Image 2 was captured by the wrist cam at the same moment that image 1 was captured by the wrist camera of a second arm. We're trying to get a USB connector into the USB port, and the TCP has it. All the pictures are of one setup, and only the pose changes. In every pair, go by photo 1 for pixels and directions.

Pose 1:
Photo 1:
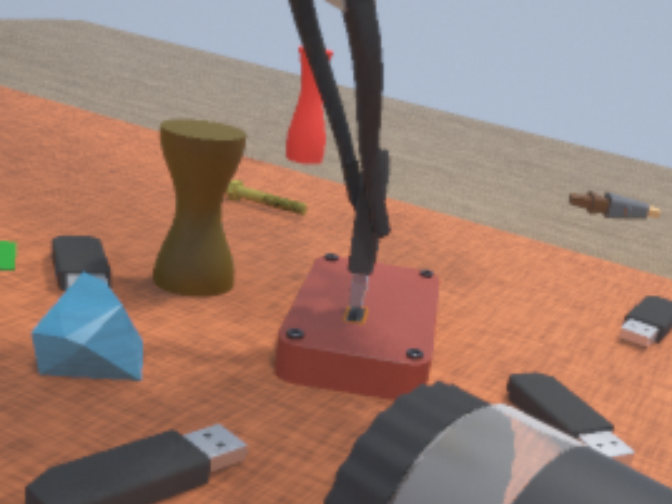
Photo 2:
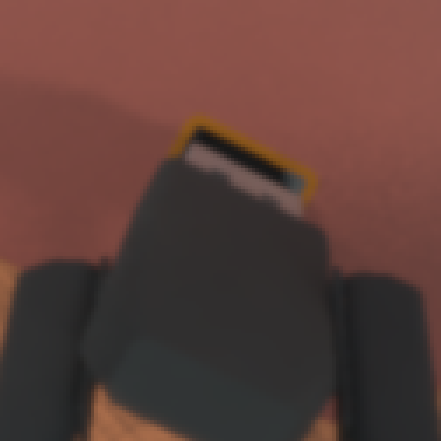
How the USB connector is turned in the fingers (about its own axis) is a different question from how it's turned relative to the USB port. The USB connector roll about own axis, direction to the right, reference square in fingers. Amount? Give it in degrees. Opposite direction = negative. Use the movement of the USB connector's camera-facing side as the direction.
-25.3
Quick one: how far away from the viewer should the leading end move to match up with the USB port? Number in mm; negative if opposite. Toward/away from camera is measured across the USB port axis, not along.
0.0
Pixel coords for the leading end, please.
[357, 300]
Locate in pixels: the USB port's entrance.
[356, 314]
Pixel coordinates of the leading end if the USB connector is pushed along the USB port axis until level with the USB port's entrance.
[355, 314]

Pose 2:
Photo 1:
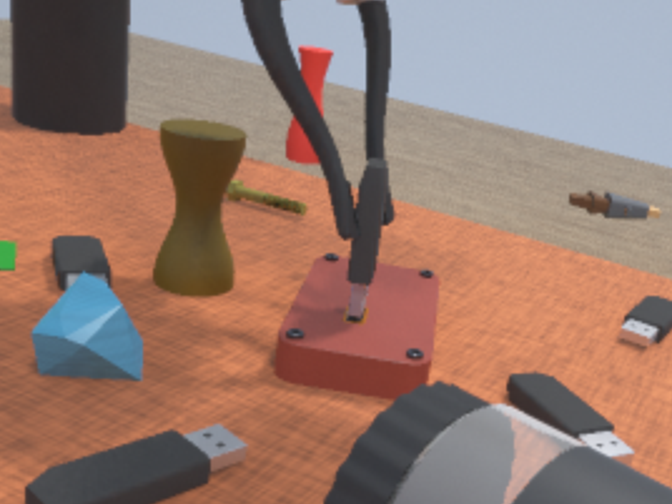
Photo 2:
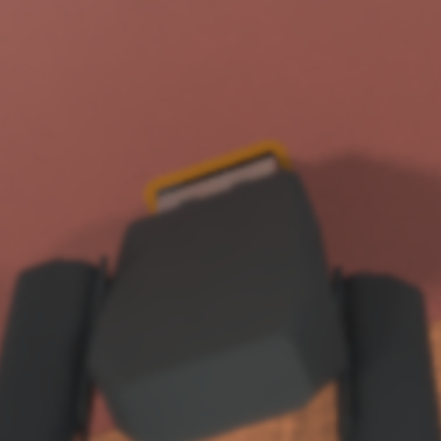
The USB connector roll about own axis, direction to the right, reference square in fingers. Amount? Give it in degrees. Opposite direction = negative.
+23.0
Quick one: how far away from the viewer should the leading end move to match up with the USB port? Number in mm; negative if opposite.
+0.2
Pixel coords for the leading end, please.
[356, 309]
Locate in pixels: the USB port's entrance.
[356, 314]
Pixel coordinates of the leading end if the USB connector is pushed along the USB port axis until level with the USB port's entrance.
[355, 314]

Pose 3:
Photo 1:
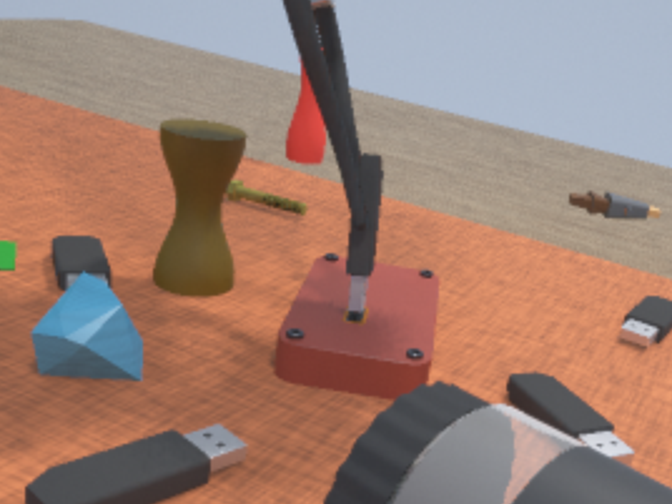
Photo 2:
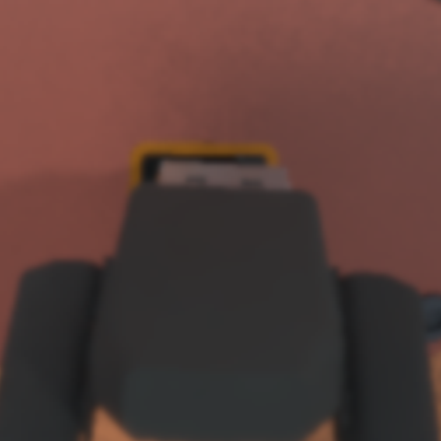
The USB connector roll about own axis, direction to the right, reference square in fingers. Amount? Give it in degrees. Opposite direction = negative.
-0.2
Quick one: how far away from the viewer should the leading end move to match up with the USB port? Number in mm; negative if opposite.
+1.5
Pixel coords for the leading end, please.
[356, 307]
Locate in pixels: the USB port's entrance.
[356, 314]
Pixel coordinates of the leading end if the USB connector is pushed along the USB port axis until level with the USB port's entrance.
[355, 316]

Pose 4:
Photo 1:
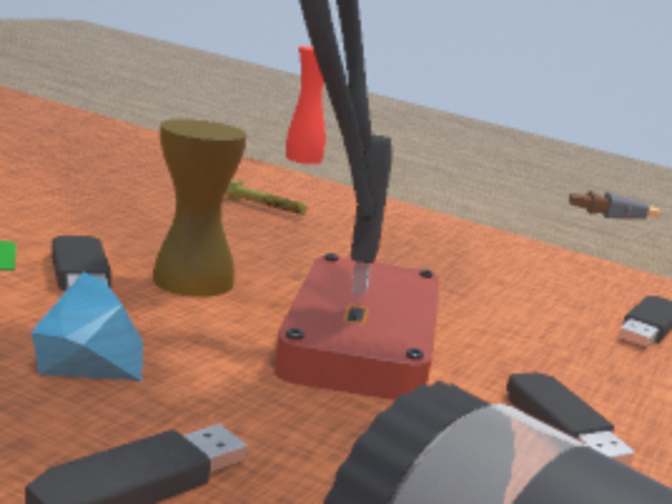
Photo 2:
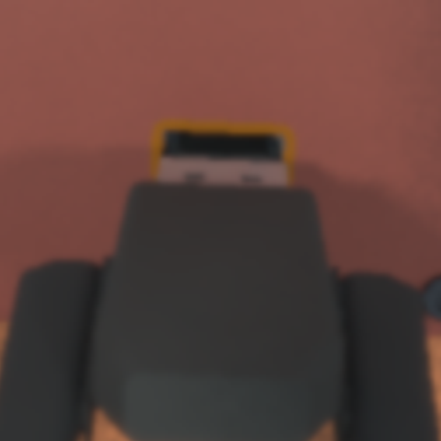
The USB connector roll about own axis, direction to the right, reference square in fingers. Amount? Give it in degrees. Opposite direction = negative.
0.0
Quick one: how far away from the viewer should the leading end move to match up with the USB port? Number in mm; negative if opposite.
0.0
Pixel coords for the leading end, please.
[359, 289]
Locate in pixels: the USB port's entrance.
[356, 314]
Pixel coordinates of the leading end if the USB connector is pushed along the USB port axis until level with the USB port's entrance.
[356, 314]

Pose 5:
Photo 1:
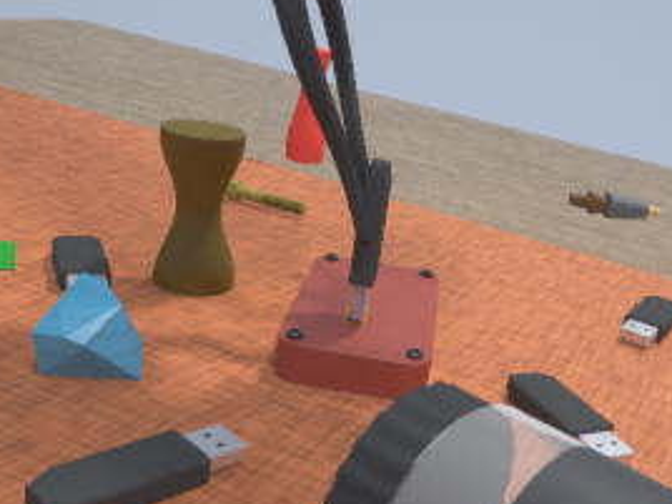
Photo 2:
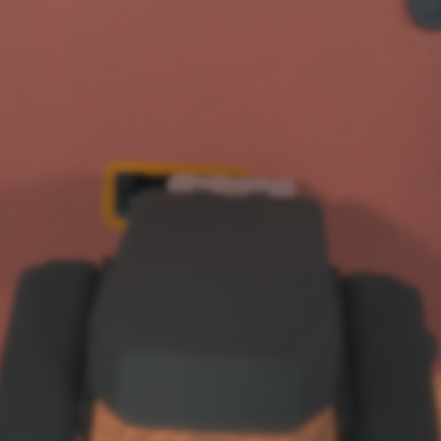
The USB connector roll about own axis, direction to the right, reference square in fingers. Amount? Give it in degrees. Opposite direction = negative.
0.0
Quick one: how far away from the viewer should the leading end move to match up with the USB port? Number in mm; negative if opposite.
+5.5
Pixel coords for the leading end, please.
[358, 313]
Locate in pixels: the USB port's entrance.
[356, 314]
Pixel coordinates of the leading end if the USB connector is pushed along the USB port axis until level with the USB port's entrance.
[356, 321]
